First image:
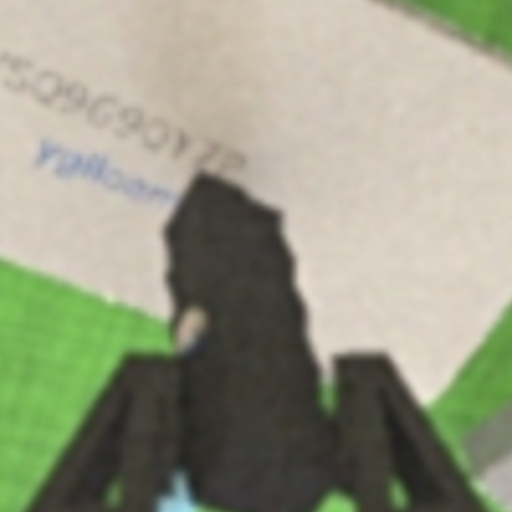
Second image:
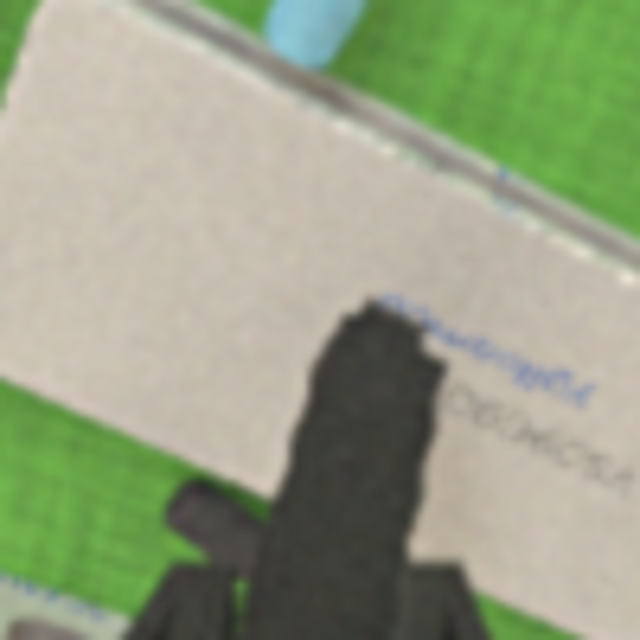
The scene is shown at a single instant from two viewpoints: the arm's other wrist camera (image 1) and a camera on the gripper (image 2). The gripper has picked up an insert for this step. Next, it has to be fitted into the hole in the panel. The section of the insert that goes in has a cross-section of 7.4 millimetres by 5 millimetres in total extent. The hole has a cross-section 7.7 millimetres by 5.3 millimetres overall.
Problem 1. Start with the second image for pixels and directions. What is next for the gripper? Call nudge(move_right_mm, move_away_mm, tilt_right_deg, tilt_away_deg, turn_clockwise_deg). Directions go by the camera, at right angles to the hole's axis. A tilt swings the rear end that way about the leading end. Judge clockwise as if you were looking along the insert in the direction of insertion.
nudge(0.0, -0.1, 0, 0, 0)
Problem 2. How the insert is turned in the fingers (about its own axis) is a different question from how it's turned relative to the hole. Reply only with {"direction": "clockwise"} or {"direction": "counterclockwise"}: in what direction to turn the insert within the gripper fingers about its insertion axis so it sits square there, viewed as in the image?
{"direction": "counterclockwise"}
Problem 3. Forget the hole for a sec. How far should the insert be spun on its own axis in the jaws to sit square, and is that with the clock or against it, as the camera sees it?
29.0 degrees against the clock
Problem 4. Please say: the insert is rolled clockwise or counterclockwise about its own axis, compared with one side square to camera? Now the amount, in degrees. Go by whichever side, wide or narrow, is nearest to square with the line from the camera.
Unclear from this view: somewhere between 19.0° clockwise and 10.0° counterclockwise. A closer look or another angle would help.
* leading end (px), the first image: (219, 200)
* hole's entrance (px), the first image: (218, 197)
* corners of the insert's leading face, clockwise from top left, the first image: (202, 174), (253, 195), (235, 225), (184, 204)
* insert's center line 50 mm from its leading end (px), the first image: (262, 464)
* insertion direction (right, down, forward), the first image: [-0.11, -0.52, 0.85]
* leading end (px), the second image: (387, 335)
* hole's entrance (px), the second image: (389, 329)
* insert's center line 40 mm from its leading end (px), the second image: (321, 602)
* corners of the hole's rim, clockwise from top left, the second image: (368, 297), (431, 328), (409, 360), (348, 330)
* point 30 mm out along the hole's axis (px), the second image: (342, 519)
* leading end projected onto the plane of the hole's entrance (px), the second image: (389, 330)
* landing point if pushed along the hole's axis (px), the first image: (218, 196)
